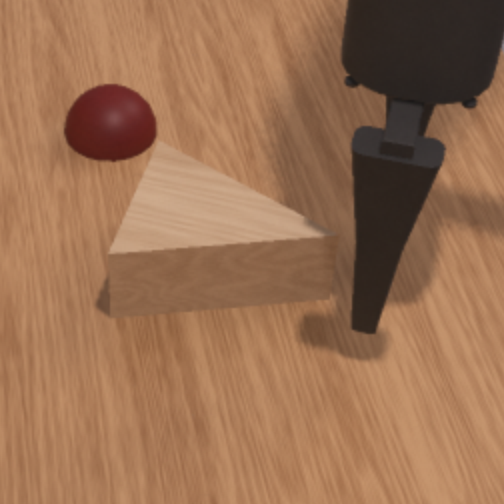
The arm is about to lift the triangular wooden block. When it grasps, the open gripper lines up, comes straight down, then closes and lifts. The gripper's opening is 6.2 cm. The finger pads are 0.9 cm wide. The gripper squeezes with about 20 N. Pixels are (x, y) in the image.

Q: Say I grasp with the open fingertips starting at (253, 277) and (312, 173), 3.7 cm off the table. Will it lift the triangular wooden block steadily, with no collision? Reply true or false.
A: false
